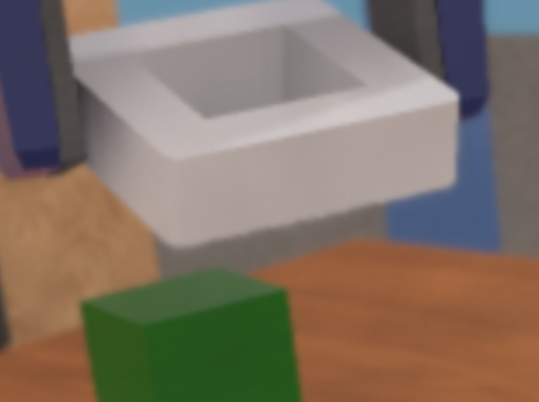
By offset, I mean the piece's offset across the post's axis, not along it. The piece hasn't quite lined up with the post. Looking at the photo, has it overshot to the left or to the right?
It has overshot to the right.
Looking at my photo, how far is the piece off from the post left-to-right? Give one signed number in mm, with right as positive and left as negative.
+8.7 mm
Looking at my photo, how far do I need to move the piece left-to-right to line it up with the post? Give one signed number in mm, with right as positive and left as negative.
-8.7 mm
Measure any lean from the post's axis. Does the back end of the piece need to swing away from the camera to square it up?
Yes
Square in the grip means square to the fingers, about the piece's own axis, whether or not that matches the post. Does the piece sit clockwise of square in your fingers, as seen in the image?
No
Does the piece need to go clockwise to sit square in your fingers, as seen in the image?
Yes
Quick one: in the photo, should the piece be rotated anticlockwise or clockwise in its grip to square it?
It should be rotated clockwise in its grip.
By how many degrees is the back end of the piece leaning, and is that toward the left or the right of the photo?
7°, toward the right.
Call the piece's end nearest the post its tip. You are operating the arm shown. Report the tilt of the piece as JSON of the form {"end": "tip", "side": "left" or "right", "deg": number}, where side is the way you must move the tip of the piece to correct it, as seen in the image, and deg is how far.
{"end": "tip", "side": "right", "deg": 7}
